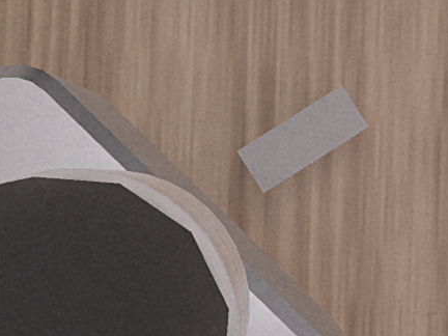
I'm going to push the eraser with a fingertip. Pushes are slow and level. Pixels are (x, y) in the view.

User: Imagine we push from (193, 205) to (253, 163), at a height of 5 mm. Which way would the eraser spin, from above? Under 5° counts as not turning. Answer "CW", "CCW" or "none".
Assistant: none
